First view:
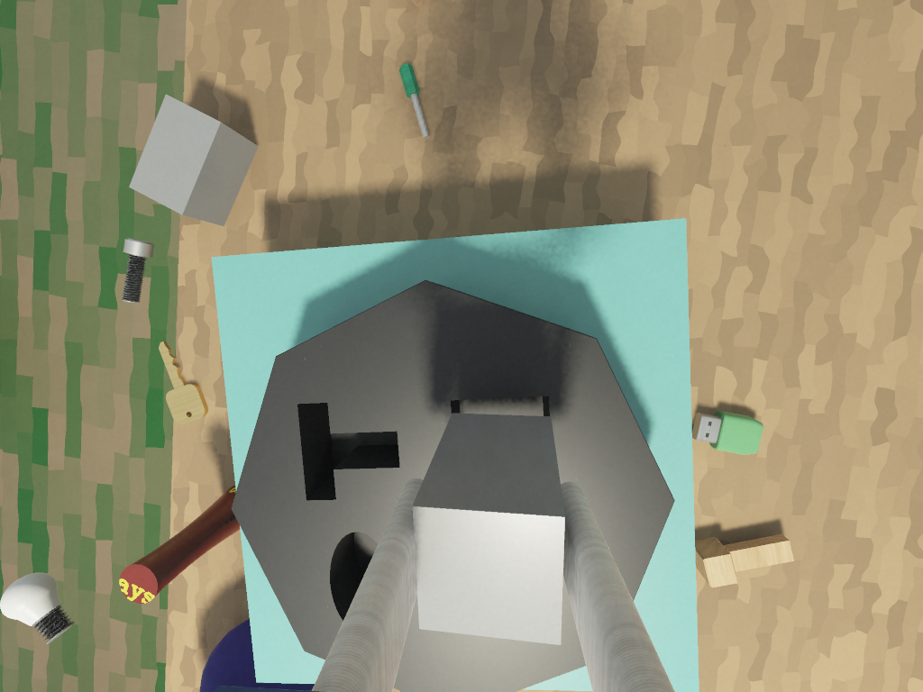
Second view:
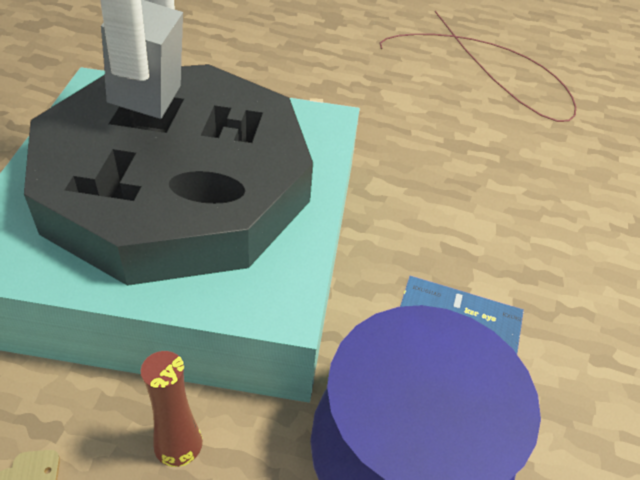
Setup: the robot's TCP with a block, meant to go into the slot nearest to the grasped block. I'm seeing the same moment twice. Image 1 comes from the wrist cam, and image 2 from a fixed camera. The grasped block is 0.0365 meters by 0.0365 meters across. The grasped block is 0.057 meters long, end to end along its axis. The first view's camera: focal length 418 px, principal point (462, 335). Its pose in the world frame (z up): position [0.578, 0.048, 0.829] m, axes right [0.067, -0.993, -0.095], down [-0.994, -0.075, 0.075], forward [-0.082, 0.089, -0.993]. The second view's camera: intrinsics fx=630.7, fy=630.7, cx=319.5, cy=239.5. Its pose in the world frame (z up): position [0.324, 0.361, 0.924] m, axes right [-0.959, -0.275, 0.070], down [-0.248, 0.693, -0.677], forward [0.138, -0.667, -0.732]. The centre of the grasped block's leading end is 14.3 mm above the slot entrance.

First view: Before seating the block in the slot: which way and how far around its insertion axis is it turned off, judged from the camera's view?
clockwise 3.3°
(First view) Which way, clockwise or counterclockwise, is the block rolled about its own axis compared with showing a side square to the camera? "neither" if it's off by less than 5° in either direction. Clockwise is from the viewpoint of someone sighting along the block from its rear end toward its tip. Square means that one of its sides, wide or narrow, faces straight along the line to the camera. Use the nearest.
Counterclockwise
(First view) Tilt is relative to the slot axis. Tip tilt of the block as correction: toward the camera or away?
As correction, the tip should be tilted 8.3° away from the camera.
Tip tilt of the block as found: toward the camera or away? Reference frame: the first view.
As found, the tip is tilted 8.3° toward the camera.
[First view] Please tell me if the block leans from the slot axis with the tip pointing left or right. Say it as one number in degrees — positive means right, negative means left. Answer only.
3.0
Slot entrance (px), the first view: (501, 446)
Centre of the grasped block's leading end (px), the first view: (500, 459)
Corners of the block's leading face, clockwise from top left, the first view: (452, 412), (551, 416), (549, 505), (454, 499)
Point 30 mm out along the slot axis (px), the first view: (501, 476)
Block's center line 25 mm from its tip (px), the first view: (496, 498)
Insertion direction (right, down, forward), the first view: [0.09, -0.08, 0.99]
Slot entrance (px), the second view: (147, 111)
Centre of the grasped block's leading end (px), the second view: (144, 93)
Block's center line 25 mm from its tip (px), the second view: (144, 63)
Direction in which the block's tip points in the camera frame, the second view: [-0.20, 0.60, 0.77]
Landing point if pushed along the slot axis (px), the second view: (147, 111)
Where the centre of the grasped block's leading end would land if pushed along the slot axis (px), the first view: (501, 446)
